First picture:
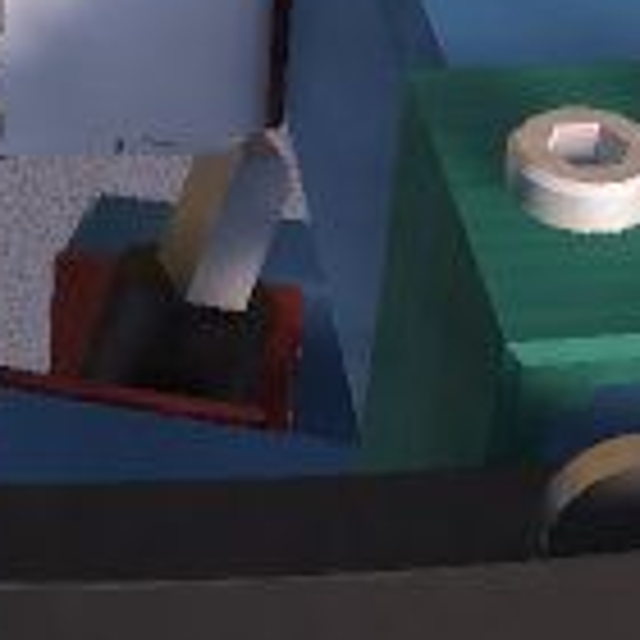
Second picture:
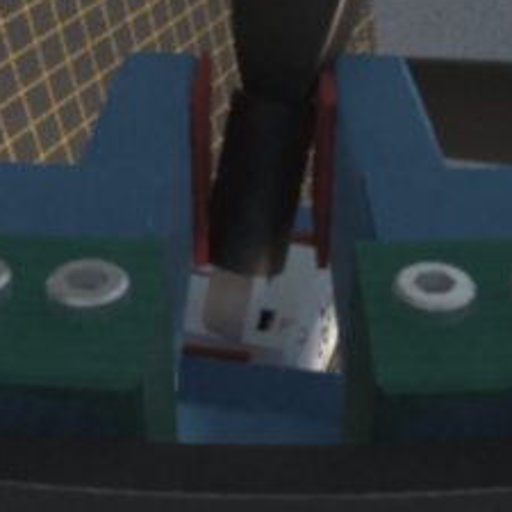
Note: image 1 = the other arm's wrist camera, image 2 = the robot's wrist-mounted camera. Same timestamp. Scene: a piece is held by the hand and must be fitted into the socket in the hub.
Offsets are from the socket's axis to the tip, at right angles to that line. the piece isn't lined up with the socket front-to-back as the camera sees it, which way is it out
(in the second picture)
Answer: forward, toward the camera

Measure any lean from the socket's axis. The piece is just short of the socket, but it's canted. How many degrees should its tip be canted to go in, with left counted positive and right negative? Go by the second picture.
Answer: -12°

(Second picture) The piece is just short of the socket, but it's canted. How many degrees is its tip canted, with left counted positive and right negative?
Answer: +12°

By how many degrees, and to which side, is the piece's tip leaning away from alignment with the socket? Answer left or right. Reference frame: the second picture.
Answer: 12 degrees, left

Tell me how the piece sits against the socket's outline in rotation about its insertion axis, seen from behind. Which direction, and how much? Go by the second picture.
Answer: Clockwise, 12 degrees

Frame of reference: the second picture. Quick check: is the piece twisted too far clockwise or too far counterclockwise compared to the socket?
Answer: clockwise

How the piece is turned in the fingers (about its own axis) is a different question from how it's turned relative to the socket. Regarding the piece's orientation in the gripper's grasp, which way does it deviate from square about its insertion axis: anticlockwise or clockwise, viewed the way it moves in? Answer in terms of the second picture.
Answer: Clockwise

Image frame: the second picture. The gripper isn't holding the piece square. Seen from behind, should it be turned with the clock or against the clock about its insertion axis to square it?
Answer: It should be turned against the clock.

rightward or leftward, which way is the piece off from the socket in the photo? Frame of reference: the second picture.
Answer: leftward

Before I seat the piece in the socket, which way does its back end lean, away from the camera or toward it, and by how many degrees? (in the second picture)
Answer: Away from the camera, by 15 degrees.

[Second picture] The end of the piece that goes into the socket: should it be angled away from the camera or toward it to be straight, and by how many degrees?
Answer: Away from the camera, 15°

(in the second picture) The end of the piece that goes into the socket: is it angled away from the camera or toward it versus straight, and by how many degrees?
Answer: Toward the camera, 15°
